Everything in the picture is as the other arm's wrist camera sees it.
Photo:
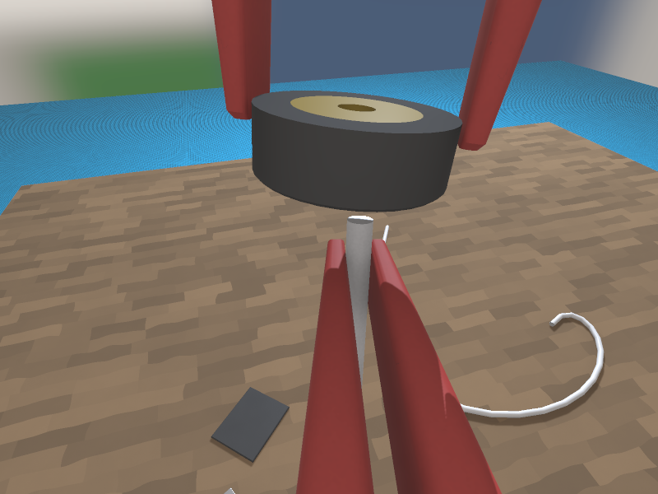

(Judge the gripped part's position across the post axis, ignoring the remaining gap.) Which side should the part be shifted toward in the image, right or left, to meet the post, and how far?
Right, 3.1 mm
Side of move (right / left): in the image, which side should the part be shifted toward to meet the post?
Right
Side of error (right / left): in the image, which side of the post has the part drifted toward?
Left
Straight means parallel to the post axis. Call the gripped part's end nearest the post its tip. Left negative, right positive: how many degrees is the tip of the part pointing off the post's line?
-4°
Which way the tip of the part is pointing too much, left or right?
It points too much to the left.
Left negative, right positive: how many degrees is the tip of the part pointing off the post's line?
-4°
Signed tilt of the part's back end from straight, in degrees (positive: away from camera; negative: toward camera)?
-6°
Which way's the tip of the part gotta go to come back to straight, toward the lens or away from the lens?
Toward
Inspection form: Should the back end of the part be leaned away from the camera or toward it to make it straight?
The back end should be leaned 6° away from the camera.
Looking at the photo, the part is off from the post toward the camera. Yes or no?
Yes
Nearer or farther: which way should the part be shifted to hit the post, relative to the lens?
Farther
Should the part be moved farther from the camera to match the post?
Yes
